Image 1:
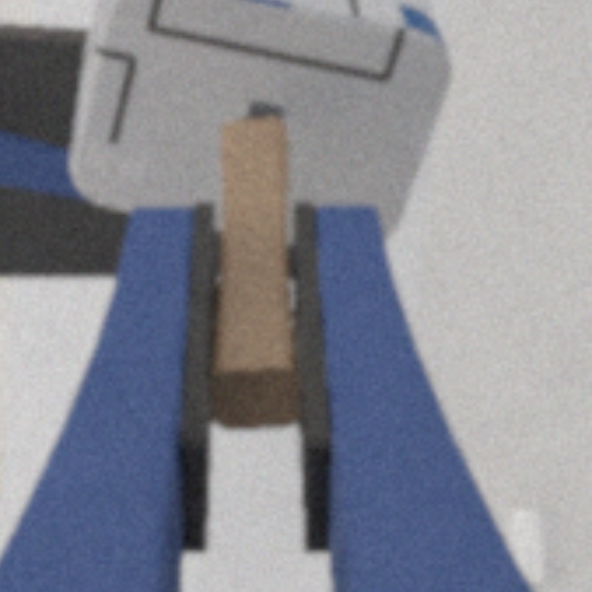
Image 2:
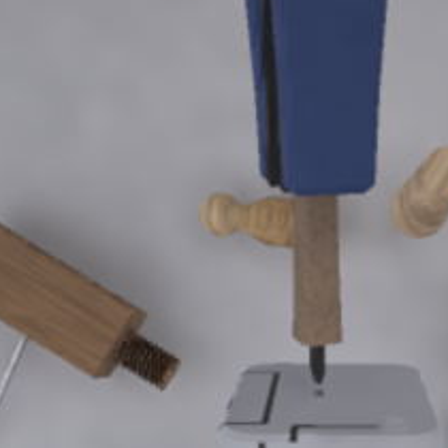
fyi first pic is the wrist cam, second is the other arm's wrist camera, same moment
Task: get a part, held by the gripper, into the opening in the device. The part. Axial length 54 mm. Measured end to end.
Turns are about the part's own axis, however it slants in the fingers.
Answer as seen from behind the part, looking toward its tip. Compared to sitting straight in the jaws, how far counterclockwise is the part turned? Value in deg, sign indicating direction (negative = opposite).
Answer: 5
